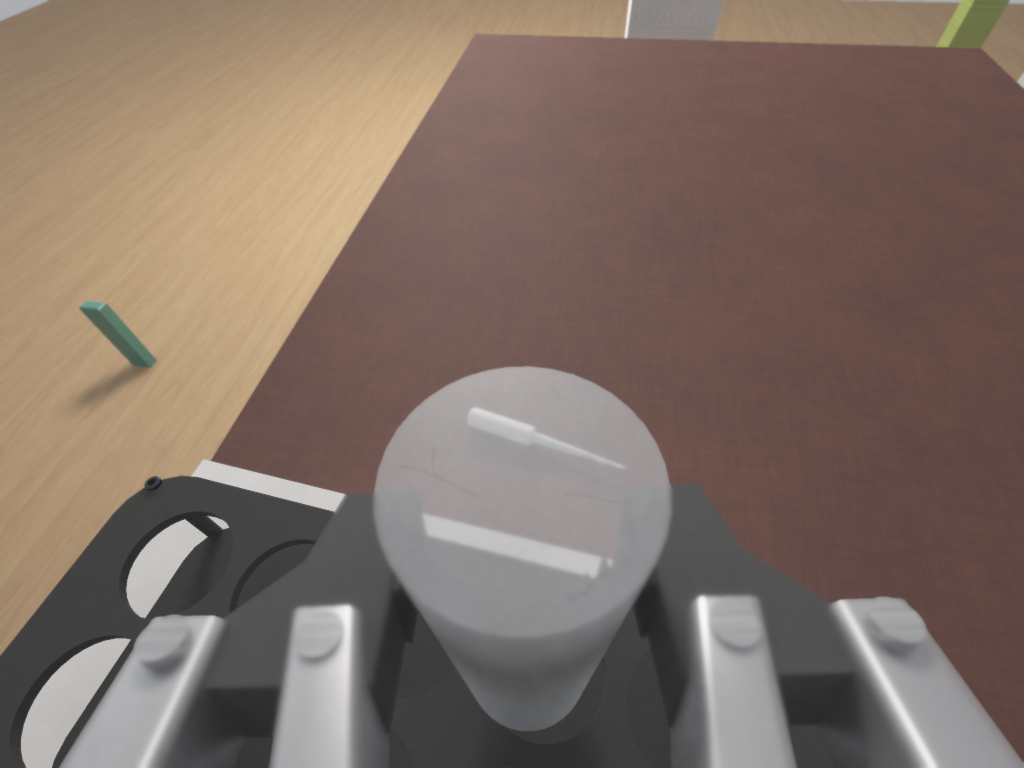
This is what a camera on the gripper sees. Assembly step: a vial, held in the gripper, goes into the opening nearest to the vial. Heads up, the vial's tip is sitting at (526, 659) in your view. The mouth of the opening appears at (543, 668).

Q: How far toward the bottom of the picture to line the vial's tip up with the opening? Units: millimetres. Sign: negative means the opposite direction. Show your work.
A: Leading end at (526, 659), opening at (543, 668)
Gap along the axis ≈ 8.9 mm
Pushed straight in, it lands at (527, 666)
Its miss has a component of 1.9 px toward the top of the picture
Scale that way ≈ 4.65 px/mm
Offset = 1.9 / 4.65 = 0.4 mm
Answer: +0.4
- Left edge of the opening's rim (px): (482, 668)
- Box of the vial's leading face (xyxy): [473, 603, 580, 723]
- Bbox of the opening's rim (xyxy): [482, 604, 606, 743]
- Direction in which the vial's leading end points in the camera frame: [0.03, 0.62, 0.78]
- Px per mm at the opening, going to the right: 4.1
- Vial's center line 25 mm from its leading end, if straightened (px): (526, 634)
